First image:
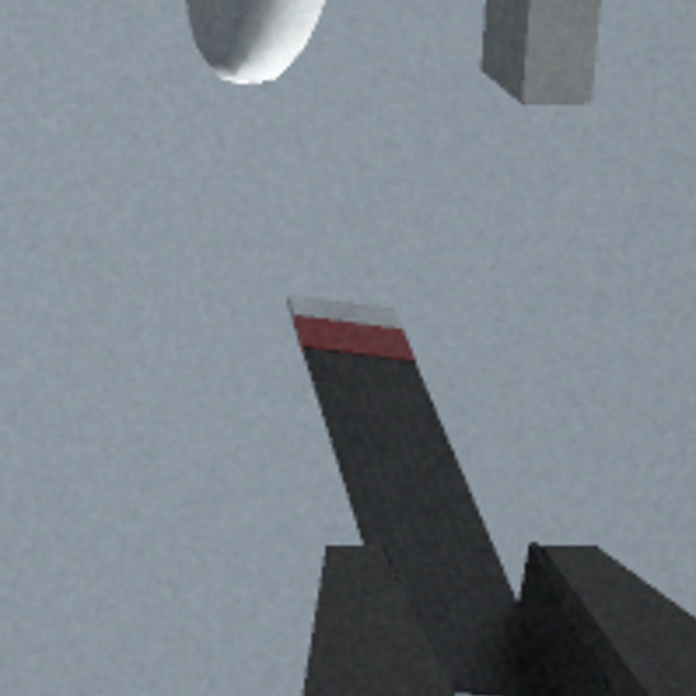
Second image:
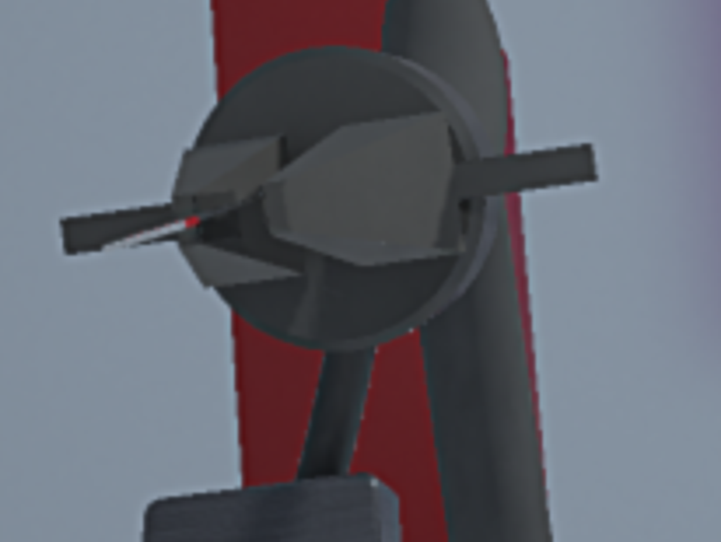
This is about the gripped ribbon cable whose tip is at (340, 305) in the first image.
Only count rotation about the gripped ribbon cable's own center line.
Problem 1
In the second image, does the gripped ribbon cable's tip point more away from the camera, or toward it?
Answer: Toward

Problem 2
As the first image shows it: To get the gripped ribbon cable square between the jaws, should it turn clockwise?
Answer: No

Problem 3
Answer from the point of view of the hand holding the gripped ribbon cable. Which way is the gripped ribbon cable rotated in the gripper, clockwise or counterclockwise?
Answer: Clockwise
